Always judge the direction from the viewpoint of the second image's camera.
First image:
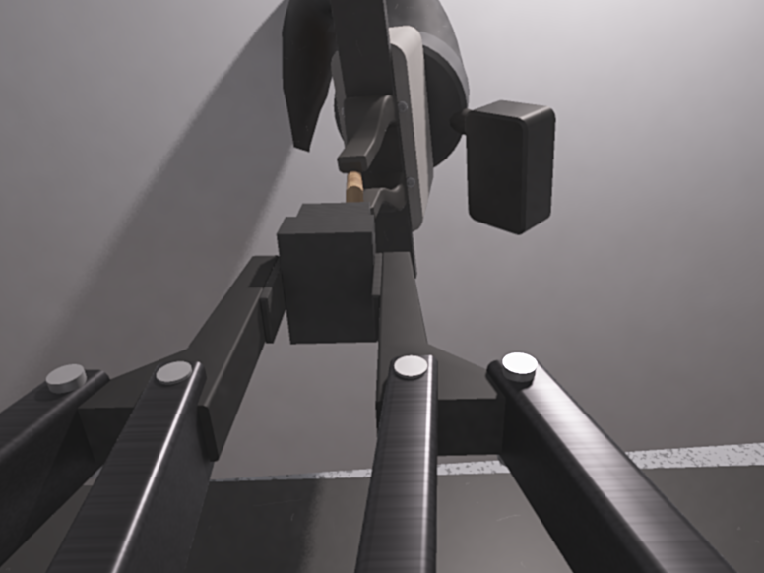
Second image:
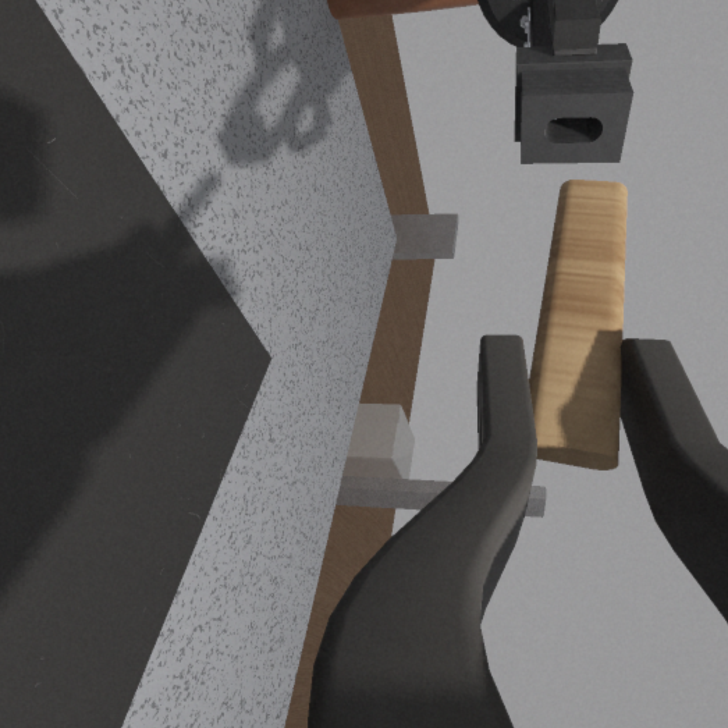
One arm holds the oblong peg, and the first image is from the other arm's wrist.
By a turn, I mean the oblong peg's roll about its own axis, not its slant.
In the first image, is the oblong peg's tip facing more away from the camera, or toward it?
toward
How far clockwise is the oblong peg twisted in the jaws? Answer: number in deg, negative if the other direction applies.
-7
